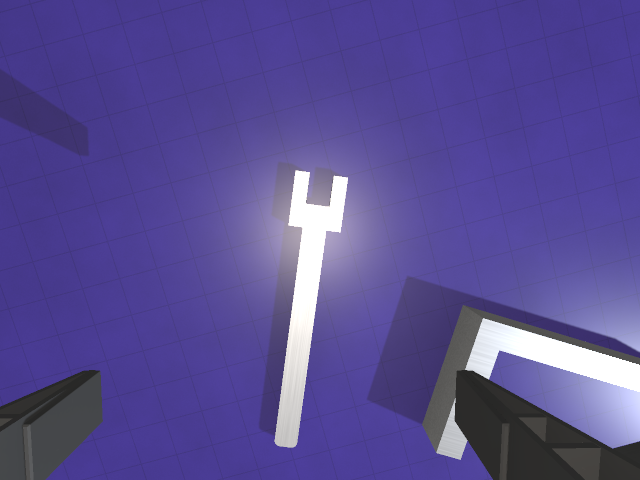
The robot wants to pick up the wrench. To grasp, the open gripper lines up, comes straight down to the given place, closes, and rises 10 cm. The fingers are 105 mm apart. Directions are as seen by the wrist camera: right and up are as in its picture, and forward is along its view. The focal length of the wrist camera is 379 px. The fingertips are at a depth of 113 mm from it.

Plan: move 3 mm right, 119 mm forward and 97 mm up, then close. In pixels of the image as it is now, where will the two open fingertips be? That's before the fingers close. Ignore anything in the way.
(219, 156) and (391, 158)

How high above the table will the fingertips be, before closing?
8 mm

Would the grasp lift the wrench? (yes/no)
no

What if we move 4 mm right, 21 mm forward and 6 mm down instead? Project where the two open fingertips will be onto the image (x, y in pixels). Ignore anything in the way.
(150, 386) and (446, 386)
